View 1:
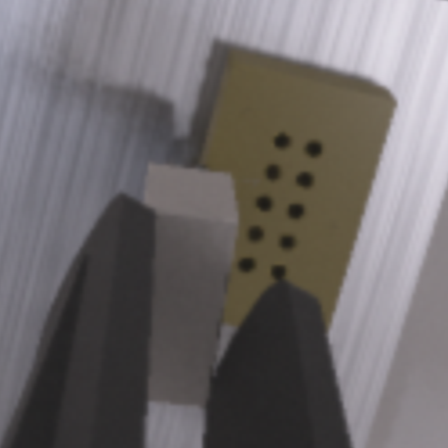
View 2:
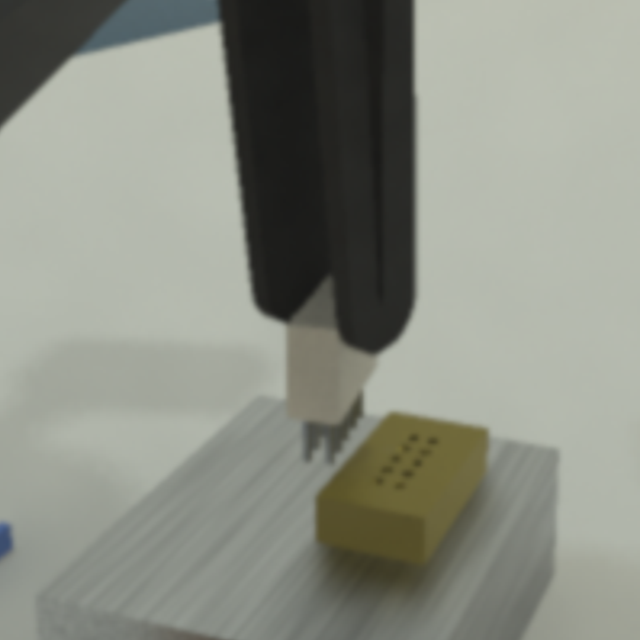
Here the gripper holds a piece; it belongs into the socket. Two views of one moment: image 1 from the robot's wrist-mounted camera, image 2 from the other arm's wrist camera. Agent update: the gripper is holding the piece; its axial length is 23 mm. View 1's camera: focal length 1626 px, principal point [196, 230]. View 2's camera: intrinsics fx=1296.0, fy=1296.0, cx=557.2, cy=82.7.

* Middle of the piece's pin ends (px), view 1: [175, 232]
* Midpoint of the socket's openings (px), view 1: [280, 208]
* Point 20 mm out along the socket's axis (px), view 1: [294, 262]
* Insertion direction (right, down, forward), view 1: [-0.02, -0.27, 0.96]
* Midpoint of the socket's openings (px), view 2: [406, 460]
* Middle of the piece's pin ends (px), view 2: [334, 437]
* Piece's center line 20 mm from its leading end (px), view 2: [333, 319]
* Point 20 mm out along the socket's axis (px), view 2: [407, 342]
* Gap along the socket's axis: 0.43 cm
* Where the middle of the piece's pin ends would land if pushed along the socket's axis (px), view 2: [334, 461]
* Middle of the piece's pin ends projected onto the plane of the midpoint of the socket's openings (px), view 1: [175, 222]
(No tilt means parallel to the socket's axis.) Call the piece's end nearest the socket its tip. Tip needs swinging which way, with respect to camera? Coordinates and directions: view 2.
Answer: Toward the camera.
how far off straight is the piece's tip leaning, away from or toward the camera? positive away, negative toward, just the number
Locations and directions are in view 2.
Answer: +2°
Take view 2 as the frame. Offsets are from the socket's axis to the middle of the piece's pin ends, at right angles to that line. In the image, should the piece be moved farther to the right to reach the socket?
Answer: Yes
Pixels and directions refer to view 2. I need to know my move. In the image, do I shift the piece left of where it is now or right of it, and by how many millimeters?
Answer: Right of it, 11.1 mm
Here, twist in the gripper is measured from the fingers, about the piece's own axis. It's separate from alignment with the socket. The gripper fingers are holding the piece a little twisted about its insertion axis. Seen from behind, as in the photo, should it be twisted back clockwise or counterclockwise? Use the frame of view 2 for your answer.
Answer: Clockwise
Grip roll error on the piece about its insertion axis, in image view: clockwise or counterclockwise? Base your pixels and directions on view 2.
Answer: counterclockwise
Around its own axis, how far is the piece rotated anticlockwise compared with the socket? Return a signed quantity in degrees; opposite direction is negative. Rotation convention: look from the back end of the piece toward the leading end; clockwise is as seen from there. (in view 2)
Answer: 6
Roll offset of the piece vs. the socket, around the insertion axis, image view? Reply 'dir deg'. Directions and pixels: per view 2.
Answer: ccw 6
